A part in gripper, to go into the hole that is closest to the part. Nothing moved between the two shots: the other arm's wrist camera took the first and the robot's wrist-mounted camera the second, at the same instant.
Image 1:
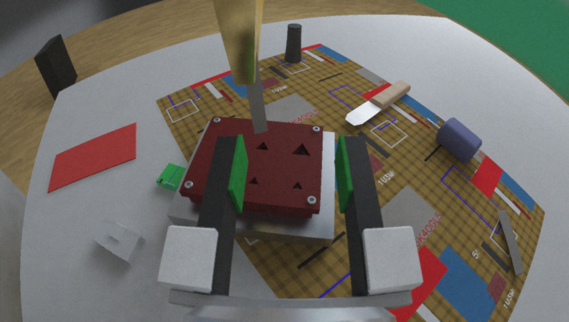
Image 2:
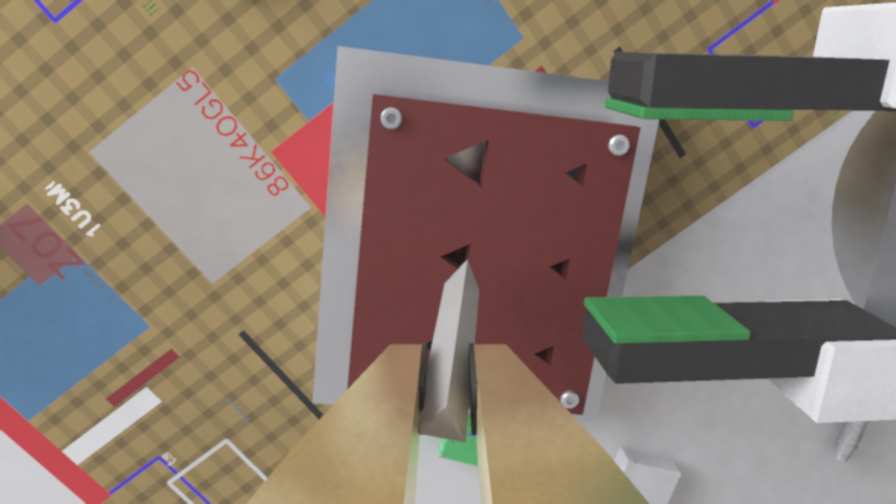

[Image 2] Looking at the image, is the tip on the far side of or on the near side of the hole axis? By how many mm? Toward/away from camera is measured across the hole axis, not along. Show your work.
Image 2: tip at (463, 277), hole at (459, 258)
Image 1: tip at (260, 131), hole at (262, 146)
Let g be the gap along the axis, d the offset away from image 2's camera, and s the offset to the right in image 2
s ≈ -0.3 mm
In image 2 it looks 5.1 mm out along the axis: 0.3 g + 0.95 d = 5.1
In image 1 it looks 10.5 mm out along the axis: 0.69 g - 0.14 d - 0.71 s = 10.5
Solving: g = 15.0 mm, d = 0.6 mm
Answer: 0.6 mm to the far side
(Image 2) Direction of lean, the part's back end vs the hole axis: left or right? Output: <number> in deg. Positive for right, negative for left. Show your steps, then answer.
Tip at (463, 277)
50 mm back along its center line: (447, 386)
If it were straight, that would be at (491, 361)
The difference has a component of 49.0 px left
At about 5.3 px/mm, that's 49.0 / 5.3 = 9.2 mm
Its back end leans asin(9.2 / 50) = 11° that way, so its tip points right
Answer: -11
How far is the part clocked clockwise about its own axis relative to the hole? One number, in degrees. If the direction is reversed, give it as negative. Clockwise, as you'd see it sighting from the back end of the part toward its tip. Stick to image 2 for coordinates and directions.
-27
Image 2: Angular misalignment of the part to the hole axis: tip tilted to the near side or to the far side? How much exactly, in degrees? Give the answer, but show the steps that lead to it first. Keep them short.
Tip at (463, 277)
50 mm back along its center line: (447, 386)
If it were straight, that would be at (491, 361)
The difference has a component of 12.7 px to the far side
At about 4.78 px/mm, that's 12.7 / 4.78 = 2.7 mm
Its back end leans asin(2.7 / 50) = 3° that way, so its tip points to the near side
Answer: 3 degrees to the near side
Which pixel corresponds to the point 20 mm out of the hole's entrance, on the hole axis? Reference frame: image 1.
(261, 125)
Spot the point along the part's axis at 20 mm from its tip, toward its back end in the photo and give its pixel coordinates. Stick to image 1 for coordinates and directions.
(256, 104)
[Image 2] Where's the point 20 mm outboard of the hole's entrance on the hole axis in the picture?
(466, 281)
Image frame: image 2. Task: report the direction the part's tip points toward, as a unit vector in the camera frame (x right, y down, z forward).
[0.08, -0.38, 0.92]
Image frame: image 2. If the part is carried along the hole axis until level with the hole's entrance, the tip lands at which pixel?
(458, 260)
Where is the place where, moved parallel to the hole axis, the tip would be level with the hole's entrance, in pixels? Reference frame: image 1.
(261, 146)
